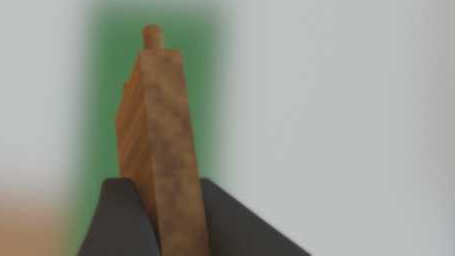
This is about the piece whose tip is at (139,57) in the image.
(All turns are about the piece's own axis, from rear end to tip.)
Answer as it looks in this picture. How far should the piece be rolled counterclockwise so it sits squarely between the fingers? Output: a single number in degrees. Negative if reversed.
+1.9
